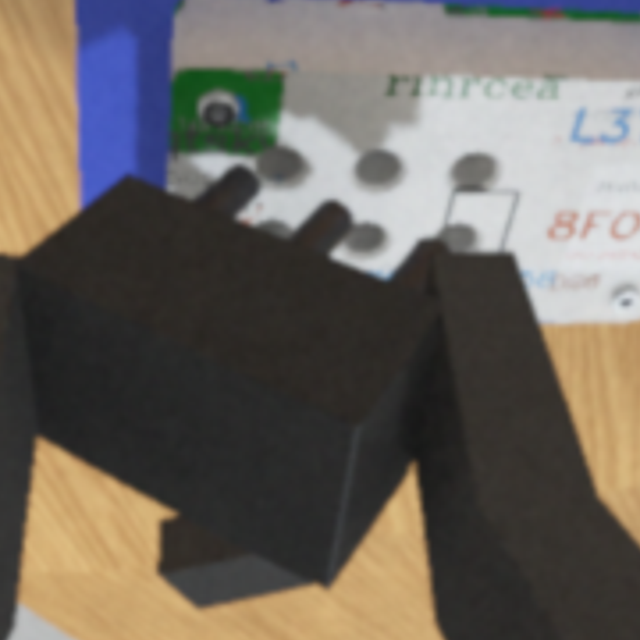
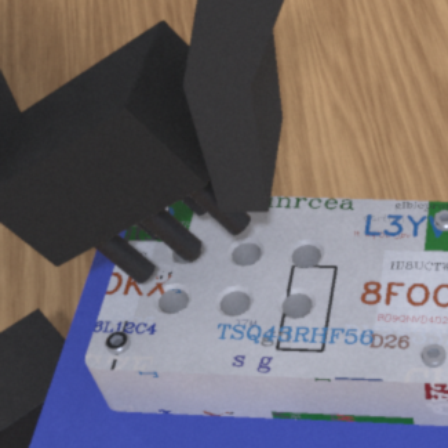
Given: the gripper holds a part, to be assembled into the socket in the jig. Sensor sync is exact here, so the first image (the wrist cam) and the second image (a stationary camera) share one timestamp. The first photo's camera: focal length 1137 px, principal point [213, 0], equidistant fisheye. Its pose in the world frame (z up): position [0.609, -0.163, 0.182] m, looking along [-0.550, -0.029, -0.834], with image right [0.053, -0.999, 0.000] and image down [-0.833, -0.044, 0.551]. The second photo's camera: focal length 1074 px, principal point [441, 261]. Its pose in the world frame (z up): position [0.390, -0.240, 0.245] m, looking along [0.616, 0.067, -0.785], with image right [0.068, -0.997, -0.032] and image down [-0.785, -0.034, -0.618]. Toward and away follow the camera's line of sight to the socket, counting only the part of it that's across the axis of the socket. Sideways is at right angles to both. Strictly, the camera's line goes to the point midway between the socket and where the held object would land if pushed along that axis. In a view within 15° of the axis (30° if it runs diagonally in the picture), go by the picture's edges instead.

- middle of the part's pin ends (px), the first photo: [331, 258]
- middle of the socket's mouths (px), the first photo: [371, 207]
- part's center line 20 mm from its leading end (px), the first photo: [239, 360]
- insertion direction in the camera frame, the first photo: [0.00, -0.55, 0.83]
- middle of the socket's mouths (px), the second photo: [240, 276]
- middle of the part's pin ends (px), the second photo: [199, 228]
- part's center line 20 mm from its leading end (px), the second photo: [121, 157]
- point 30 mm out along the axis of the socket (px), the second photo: [209, 169]
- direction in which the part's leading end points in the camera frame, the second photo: [0.56, 0.61, 0.56]
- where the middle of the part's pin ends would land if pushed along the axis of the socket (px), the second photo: [211, 265]
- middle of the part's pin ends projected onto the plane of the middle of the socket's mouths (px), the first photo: [323, 192]
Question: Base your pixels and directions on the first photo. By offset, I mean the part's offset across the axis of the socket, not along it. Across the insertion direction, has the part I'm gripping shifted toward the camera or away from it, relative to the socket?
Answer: It has shifted toward the camera.
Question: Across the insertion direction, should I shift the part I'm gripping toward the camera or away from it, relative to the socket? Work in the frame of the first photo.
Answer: I should shift it away from the camera.
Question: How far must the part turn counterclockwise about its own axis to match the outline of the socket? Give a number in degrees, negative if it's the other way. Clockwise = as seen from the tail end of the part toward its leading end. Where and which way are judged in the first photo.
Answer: -3
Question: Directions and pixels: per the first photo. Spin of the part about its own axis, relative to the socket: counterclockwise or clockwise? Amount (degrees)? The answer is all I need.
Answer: 3° counterclockwise
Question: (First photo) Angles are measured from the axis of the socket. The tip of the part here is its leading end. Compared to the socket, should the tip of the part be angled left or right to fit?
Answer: Left.
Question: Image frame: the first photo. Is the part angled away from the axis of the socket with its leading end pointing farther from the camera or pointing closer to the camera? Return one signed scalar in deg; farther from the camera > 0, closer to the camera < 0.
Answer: 14
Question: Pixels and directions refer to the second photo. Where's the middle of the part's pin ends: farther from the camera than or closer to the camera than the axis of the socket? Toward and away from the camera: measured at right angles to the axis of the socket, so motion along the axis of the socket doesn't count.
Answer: farther
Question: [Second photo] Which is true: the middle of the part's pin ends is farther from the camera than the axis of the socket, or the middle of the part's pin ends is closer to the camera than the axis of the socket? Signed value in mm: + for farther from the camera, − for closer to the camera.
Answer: 4.8
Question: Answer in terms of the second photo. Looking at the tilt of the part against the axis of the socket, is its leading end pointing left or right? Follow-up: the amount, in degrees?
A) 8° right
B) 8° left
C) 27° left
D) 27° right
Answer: D
